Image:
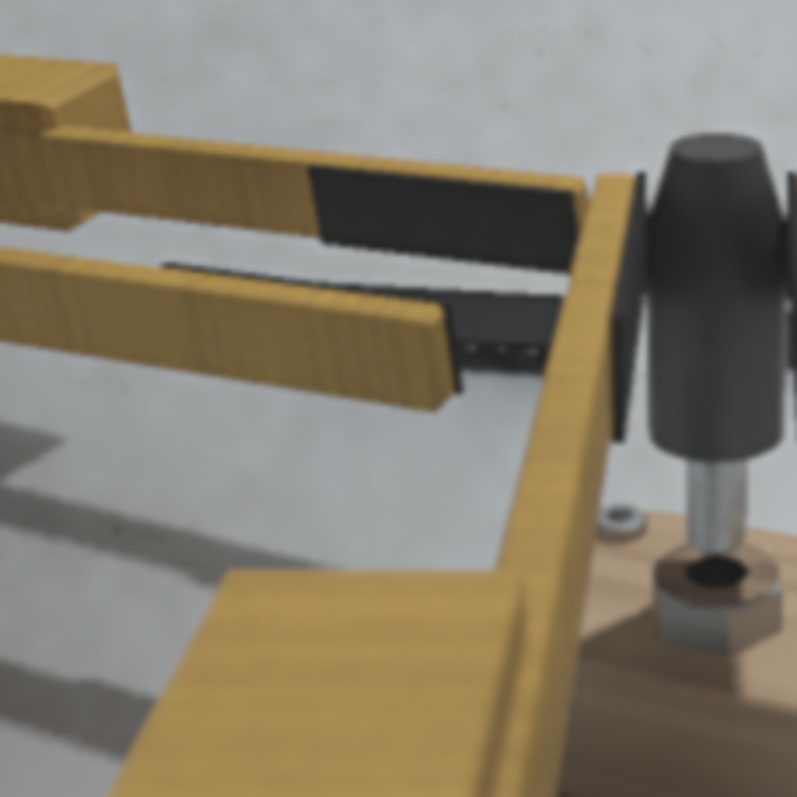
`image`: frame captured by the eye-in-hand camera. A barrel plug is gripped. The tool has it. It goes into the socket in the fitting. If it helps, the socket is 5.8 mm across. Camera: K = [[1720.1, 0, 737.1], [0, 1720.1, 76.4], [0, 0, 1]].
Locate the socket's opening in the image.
(716, 572)
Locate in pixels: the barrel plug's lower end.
(716, 544)
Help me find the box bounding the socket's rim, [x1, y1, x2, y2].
[684, 555, 749, 589]
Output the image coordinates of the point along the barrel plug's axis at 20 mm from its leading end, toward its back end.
(716, 335)
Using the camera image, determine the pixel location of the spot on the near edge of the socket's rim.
(716, 589)
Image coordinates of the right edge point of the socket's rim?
(749, 571)
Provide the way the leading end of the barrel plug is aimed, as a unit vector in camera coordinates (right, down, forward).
[0.00, 0.97, 0.25]
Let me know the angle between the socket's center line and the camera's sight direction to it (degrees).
59
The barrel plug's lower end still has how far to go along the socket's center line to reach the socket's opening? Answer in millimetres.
2.8 mm
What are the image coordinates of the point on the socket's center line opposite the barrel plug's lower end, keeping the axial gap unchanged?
(716, 544)
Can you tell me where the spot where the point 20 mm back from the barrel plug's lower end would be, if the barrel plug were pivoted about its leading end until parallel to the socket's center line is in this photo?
(715, 335)
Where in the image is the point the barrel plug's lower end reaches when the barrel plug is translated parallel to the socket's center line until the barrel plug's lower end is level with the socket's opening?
(716, 572)
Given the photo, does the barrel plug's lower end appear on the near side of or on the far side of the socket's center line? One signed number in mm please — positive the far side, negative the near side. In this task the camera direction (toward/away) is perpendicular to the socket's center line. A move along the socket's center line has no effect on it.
0.0
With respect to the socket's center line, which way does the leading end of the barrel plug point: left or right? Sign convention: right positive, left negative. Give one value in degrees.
0
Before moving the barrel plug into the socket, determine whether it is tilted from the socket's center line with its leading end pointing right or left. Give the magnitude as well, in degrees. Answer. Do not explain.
0°
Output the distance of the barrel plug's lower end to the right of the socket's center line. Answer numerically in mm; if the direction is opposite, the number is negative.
0.0
